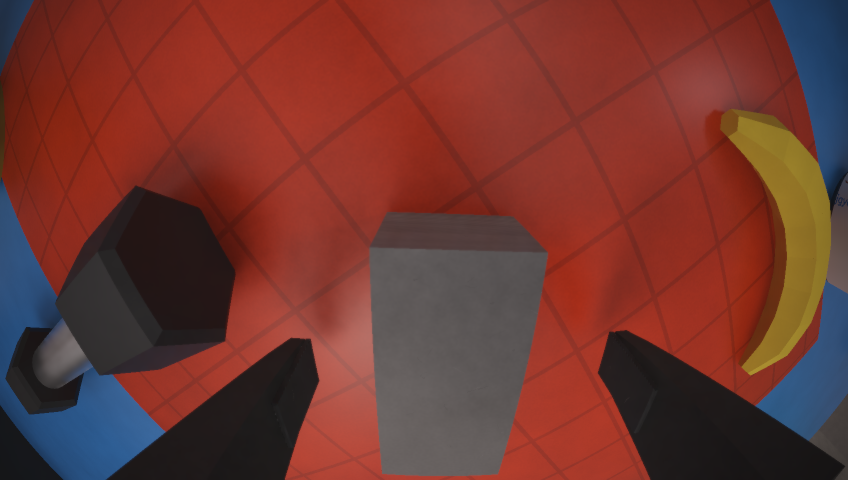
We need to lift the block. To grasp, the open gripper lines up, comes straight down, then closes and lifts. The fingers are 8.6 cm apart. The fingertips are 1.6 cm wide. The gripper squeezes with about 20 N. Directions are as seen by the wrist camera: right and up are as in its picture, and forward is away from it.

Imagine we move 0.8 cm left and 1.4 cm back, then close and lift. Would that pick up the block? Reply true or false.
true
